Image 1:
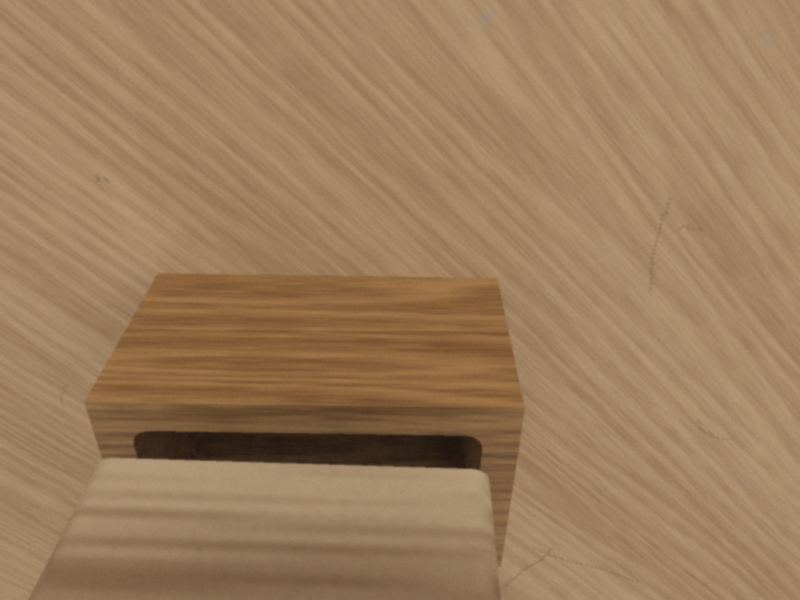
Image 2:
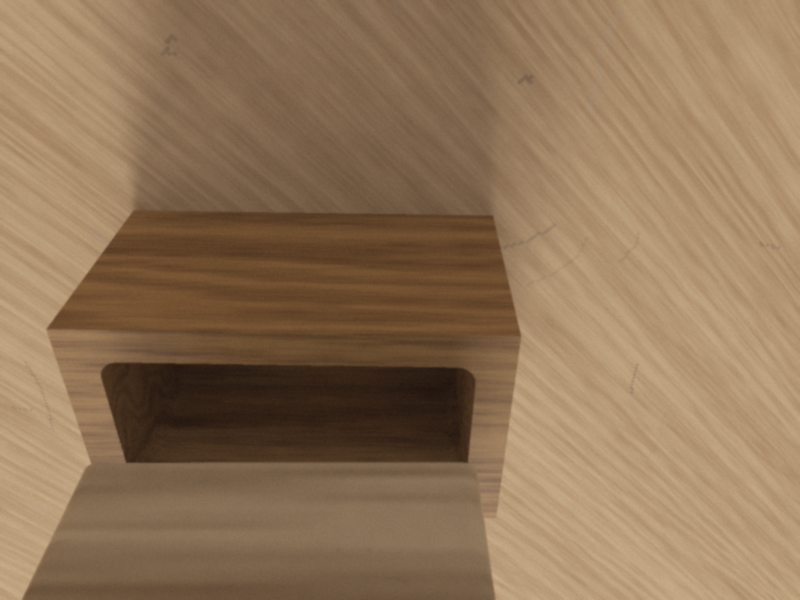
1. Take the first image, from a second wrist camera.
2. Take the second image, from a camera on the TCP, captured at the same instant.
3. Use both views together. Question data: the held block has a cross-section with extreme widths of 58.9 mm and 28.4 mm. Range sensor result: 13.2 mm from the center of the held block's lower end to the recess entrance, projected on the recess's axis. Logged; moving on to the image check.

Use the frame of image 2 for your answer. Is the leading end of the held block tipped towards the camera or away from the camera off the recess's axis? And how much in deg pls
0 degrees

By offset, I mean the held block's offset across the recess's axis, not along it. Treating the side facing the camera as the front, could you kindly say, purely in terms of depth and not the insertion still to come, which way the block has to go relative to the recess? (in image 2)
Toward the front

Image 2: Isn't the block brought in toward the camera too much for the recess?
No

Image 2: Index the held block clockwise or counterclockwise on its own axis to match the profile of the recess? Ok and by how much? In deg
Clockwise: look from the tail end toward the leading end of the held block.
0 degrees

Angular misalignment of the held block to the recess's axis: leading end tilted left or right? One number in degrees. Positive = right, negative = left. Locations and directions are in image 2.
-1

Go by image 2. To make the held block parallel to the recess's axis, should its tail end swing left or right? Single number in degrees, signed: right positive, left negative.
-1
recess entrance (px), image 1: (311, 492)
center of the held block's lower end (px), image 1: (297, 525)
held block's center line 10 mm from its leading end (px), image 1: (287, 581)
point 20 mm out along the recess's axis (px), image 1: (297, 591)
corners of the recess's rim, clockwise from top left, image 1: (129, 430), (483, 435), (471, 546), (160, 541)
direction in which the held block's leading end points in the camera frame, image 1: [0.03, -0.56, 0.83]
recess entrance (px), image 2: (293, 433)
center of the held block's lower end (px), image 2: (287, 525)
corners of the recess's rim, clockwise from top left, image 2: (96, 362), (477, 367), (464, 494), (134, 489)
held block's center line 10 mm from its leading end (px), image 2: (279, 580)
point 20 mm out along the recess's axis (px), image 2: (275, 530)
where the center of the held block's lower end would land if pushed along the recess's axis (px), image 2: (298, 463)
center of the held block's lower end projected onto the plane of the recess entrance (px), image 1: (307, 463)

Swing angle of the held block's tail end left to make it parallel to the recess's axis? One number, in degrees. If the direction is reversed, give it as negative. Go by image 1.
-1
